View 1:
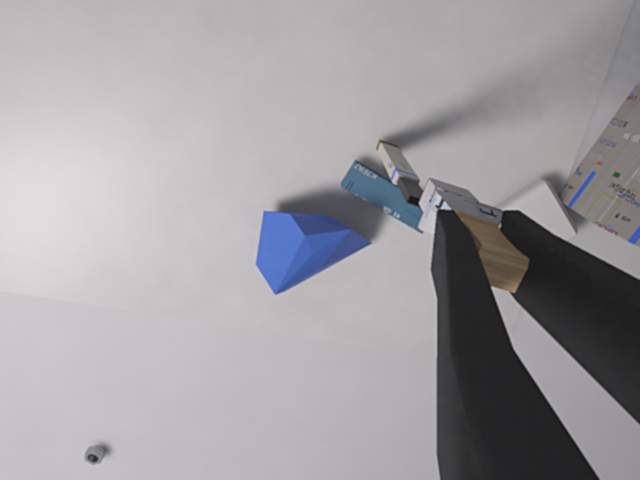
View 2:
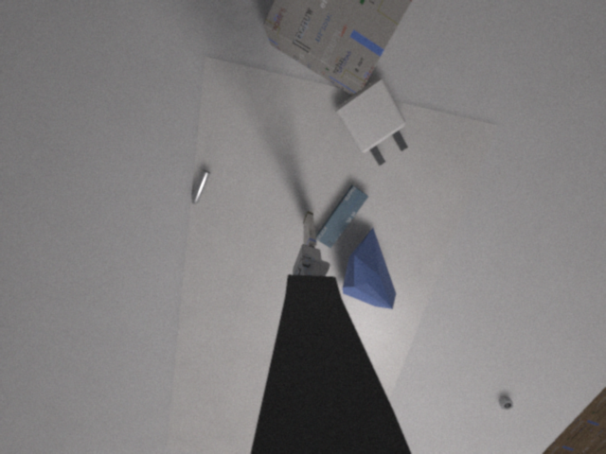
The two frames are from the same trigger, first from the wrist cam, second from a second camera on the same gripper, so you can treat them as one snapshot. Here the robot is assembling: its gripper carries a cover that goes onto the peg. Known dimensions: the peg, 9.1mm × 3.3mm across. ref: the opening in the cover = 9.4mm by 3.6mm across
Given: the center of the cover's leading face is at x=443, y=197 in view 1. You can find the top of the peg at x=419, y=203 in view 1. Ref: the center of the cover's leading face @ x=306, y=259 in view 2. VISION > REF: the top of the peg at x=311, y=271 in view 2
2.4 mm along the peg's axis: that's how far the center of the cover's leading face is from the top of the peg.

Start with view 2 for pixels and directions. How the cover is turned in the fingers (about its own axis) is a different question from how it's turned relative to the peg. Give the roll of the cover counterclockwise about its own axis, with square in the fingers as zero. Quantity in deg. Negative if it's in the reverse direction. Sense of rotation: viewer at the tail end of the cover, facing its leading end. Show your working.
Across its leading end, its midline runs from x=297, y=256 to x=315, y=262
Square in the fingers, that would run from x=296, y=259 to x=316, y=259
So it's rolled about 17° clockwise
=> -17
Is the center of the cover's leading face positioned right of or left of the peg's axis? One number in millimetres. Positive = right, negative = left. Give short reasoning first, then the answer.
Leading end at x=306, y=259, peg at x=311, y=271
Gap along the axis ≈ 2.4 mm
Pushed straight on, it lands at x=306, y=257
Its miss has a component of 4.3 px left
Scale that way ≈ 1.7 px/mm
Offset = 4.3 / 1.7 = 2.5 mm
=> -2.5
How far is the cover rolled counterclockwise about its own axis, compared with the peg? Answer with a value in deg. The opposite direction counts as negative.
1
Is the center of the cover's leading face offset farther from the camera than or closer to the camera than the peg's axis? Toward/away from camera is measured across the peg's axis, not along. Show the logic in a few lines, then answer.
View 2: leading end at x=306, y=259, peg at x=311, y=271
View 1: leading end at x=443, y=197, peg at x=419, y=203
Let g be the gap along the axis, d the offset away from view 2's camera, and s the offset to the right in view 2
s ≈ -2.6 mm
In view 2 it looks -7.1 mm out along the axis: 0.45 g + 0.89 d + 0.01 s = -7.1
In view 1 it looks 2.6 mm out along the axis: 0.35 g - 0.43 d + 0.83 s = 2.6
Solving: g = 2.4 mm, d = -9.1 mm
=> closer
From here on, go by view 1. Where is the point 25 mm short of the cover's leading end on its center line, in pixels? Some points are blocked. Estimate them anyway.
x=459, y=218
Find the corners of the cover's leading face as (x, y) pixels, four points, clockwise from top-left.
x=428, y=177, x=469, y=190, x=458, y=216, x=417, y=203
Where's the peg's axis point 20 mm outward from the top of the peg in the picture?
x=428, y=220
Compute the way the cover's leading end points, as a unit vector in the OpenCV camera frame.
[0.01, -0.37, 0.93]
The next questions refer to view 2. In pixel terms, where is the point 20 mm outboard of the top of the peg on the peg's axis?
x=312, y=288
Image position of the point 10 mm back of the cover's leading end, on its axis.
x=306, y=267
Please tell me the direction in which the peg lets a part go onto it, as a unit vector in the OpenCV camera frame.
[0.00, -0.31, 0.95]
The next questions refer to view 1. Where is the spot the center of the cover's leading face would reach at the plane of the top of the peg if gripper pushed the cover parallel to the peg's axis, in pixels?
x=442, y=195
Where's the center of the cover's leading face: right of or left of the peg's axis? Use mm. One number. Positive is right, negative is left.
8.9
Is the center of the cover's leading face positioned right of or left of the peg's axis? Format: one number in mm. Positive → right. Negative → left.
8.9
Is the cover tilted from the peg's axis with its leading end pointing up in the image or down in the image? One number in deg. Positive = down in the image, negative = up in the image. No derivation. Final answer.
0
